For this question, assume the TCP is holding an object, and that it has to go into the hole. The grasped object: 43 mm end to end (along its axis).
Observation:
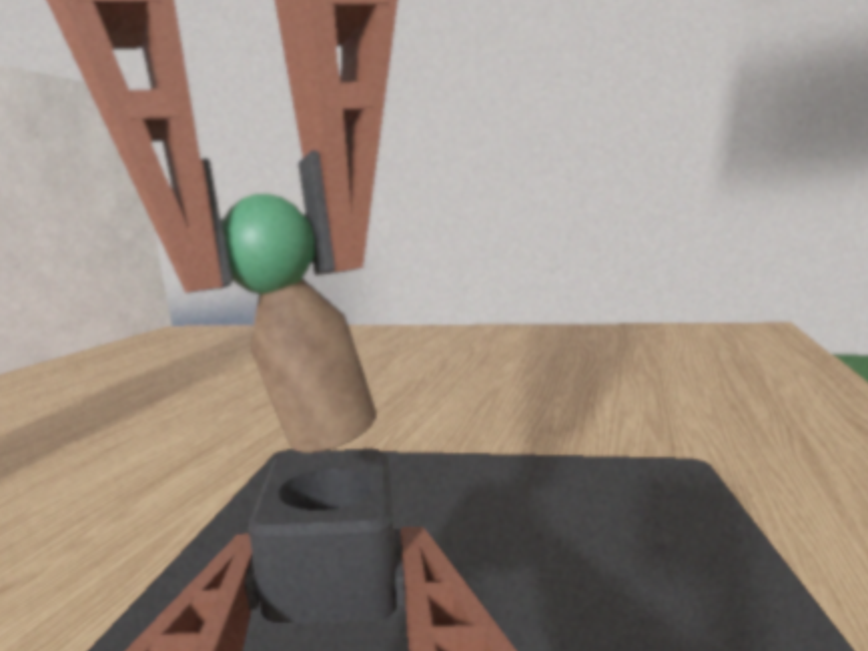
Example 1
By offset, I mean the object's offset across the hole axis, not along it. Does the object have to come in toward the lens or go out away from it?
out

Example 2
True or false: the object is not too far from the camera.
True

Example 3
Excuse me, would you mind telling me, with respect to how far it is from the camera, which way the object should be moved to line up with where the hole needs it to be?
Farther from the camera

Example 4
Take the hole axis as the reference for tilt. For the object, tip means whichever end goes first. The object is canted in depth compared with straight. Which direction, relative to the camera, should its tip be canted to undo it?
Toward the camera

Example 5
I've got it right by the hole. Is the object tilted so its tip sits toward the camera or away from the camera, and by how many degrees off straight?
Tip away from the camera, 3.9°

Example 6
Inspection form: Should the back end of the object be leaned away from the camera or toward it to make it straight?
The back end should be leaned 3.9° away from the camera.

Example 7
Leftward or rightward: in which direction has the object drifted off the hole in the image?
Rightward

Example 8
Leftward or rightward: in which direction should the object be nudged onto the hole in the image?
Leftward

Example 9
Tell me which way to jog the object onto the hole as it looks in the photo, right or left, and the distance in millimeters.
Left, 2.6 millimeters

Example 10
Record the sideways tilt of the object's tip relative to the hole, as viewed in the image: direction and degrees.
Right, 14.0°

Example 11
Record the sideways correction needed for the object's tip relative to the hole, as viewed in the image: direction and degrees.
Left, 14.0°
